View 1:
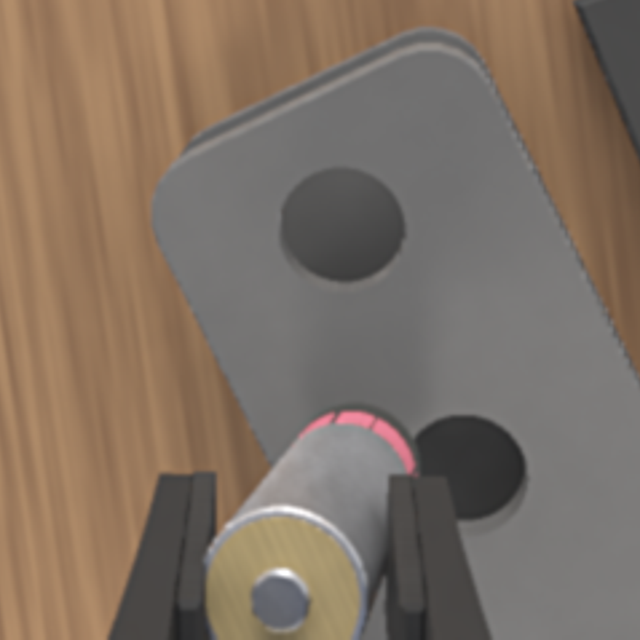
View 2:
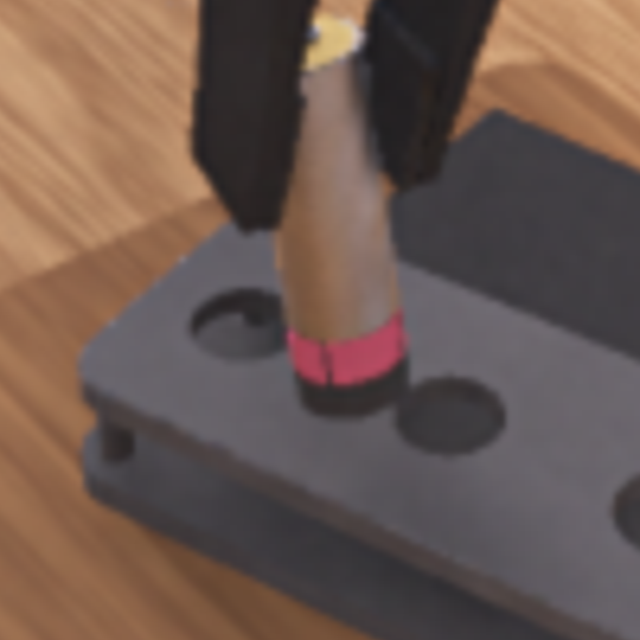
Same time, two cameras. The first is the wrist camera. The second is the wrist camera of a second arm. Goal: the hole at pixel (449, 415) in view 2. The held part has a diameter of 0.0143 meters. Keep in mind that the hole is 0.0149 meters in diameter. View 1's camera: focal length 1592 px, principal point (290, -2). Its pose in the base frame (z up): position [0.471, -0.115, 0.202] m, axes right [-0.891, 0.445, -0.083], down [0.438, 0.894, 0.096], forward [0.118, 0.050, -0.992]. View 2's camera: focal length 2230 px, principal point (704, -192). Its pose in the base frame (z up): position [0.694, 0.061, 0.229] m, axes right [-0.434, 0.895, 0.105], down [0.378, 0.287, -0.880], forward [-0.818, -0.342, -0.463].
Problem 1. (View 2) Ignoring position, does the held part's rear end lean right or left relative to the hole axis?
Left

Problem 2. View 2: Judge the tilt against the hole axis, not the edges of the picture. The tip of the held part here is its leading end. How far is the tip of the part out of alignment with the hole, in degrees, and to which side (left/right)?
9.4 degrees, right

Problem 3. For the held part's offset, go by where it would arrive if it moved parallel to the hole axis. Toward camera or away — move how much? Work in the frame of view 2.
3 mm away from the camera.

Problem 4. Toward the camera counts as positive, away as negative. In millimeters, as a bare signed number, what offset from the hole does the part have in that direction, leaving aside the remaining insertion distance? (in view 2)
3

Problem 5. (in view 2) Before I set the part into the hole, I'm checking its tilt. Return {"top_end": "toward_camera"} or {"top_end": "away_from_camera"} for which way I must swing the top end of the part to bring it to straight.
{"top_end": "toward_camera"}

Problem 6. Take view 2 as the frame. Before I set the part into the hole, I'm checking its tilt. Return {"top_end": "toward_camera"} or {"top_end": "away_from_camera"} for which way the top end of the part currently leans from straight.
{"top_end": "away_from_camera"}
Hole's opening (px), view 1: (464, 475)
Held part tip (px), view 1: (357, 466)
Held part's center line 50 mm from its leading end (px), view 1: (281, 597)
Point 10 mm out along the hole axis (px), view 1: (466, 511)
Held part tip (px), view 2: (355, 386)
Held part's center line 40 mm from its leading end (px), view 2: (313, 115)
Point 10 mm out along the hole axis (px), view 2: (453, 356)
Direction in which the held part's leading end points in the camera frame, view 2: [0.07, 0.92, 0.39]
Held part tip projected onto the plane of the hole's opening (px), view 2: (353, 432)
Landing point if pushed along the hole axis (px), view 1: (360, 441)
